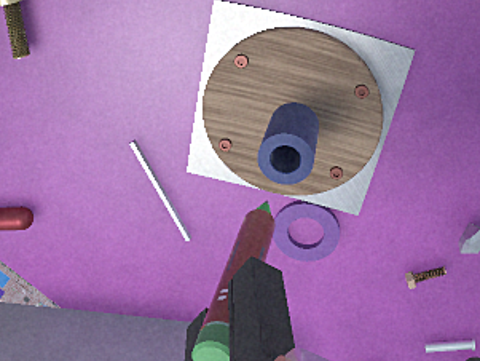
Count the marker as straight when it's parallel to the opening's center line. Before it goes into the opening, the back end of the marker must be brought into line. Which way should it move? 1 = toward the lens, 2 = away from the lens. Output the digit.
2
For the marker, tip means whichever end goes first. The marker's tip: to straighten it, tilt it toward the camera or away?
Toward, by 2°.
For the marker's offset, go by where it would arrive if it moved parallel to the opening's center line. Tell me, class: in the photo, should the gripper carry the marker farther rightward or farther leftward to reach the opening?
It should carry it farther rightward.
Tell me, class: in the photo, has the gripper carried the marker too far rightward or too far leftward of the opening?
It has carried it too far leftward.
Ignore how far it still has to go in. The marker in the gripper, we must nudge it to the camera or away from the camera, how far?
To the camera, 2.1 mm.
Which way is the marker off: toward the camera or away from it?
Away from the camera, 2.1 mm.
